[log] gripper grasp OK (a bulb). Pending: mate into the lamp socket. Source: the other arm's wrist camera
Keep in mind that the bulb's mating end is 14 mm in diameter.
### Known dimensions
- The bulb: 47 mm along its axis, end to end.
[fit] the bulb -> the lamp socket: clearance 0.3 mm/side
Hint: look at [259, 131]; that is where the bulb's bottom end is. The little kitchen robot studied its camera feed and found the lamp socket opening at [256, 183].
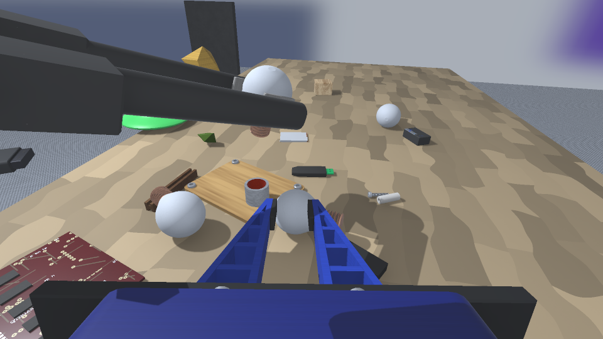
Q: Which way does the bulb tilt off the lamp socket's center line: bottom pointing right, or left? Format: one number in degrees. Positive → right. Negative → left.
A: -11
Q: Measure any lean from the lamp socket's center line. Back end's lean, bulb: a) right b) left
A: a
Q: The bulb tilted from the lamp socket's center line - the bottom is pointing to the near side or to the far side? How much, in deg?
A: 17 degrees to the far side
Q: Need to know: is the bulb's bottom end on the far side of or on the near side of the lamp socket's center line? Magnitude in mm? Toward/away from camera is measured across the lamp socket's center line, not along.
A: 2.7 mm to the far side
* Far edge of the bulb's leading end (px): [259, 125]
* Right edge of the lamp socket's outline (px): [266, 183]
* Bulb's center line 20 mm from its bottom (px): [264, 107]
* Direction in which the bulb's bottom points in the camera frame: [-0.25, 0.67, 0.69]
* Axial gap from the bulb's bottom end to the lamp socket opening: 41.6 mm
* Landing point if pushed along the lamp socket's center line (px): [262, 181]
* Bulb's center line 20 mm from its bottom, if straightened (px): [258, 103]
